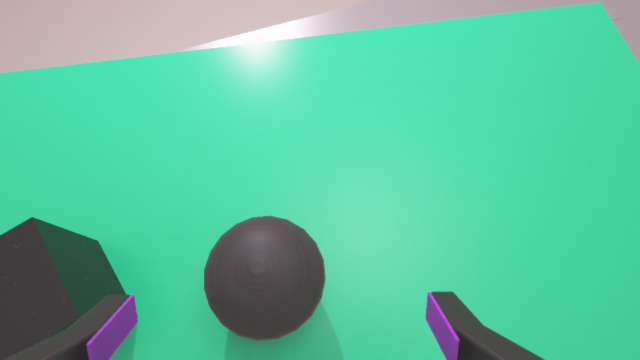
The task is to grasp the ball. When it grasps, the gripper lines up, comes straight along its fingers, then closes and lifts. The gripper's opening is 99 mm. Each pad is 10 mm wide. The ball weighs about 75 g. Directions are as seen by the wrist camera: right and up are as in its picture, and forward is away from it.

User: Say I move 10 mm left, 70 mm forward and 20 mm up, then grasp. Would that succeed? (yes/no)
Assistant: no
